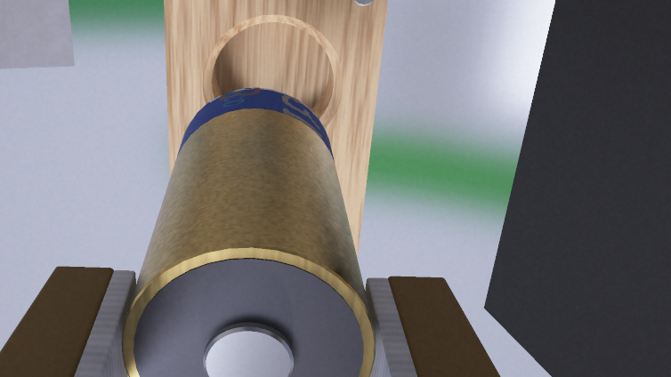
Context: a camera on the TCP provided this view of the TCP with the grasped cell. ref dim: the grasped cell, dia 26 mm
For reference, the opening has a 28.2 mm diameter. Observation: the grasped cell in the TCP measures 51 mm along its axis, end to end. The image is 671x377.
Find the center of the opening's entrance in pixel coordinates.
(272,86)
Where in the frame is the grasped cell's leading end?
(255,160)
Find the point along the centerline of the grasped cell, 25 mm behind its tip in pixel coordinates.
(253,233)
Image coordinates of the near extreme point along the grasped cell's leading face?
(255,87)
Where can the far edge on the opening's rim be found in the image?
(272,143)
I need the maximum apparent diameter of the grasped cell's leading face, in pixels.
151 px
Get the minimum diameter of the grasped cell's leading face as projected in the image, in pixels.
138 px
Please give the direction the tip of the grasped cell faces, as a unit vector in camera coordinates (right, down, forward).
[0.00, -0.44, 0.90]
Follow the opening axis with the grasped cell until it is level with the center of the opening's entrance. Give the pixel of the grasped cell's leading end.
(258,88)
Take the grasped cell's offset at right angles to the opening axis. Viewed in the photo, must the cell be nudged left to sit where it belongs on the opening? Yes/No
No
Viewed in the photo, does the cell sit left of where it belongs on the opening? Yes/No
Yes
